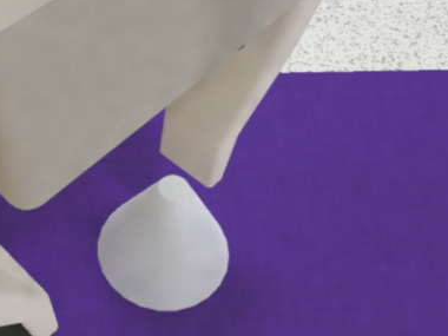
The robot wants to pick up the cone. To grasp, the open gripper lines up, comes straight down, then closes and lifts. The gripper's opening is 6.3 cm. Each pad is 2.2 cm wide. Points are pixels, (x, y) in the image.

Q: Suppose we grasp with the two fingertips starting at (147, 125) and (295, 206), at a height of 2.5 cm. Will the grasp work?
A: No.
